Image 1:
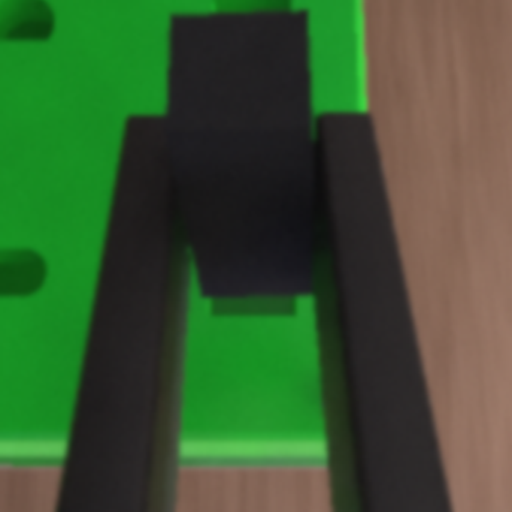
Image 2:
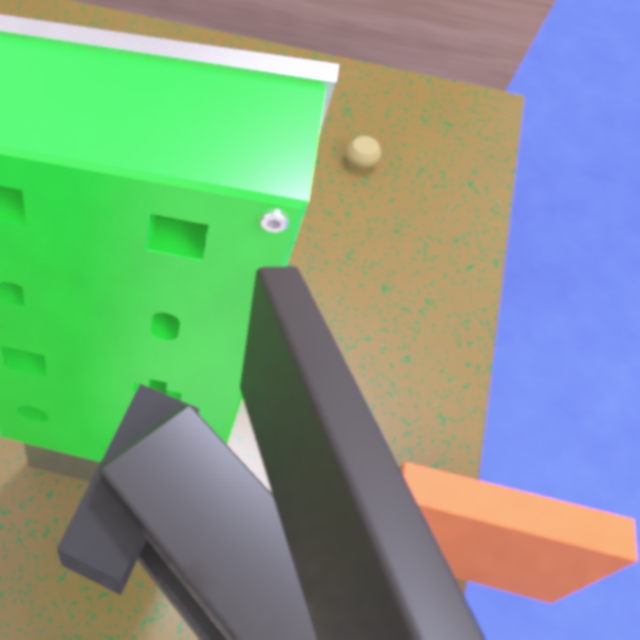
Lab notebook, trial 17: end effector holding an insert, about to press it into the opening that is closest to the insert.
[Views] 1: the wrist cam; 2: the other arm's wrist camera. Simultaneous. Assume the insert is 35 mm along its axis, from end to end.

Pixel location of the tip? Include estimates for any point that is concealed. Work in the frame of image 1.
(255, 247)

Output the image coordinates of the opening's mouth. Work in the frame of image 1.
(252, 272)

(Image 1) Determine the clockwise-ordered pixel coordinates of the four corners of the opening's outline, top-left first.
(211, 232), (294, 232), (295, 313), (210, 313)

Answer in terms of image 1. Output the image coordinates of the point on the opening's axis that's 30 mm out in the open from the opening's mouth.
(252, 218)

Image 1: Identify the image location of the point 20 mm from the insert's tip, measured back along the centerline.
(247, 157)

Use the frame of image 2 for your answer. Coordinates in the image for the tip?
(168, 408)

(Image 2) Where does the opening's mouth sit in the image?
(176, 238)

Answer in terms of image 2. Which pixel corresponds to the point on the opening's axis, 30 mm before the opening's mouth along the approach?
(147, 350)

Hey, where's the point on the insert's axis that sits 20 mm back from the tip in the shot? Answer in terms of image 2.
(125, 498)

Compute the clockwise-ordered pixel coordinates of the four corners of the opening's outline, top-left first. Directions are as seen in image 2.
(149, 214), (207, 225), (201, 260), (147, 249)

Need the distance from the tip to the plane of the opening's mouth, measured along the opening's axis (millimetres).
42

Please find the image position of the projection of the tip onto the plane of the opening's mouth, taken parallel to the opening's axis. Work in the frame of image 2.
(206, 242)

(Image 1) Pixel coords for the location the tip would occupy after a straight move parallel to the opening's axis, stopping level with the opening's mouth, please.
(255, 316)

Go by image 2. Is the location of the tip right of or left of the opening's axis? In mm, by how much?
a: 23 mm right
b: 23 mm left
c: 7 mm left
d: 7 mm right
d

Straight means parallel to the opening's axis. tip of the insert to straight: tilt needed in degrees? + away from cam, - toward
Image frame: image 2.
+3°

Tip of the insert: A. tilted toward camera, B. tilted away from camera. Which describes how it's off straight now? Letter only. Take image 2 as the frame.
A

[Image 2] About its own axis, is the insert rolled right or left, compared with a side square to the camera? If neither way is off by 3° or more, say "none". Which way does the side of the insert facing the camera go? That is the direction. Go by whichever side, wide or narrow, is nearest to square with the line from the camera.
left

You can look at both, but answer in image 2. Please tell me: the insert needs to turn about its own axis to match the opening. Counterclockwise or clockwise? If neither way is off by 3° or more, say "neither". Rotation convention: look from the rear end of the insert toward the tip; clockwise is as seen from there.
neither

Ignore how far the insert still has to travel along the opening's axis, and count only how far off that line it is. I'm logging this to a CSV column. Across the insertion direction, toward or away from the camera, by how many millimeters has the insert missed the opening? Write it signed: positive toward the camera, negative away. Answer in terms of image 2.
1

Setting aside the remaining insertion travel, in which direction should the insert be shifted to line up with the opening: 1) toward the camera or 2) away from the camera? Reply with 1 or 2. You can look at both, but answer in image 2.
2

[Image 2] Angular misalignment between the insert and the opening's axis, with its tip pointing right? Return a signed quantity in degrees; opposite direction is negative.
11

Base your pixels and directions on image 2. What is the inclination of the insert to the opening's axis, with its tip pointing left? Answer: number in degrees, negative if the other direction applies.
-11
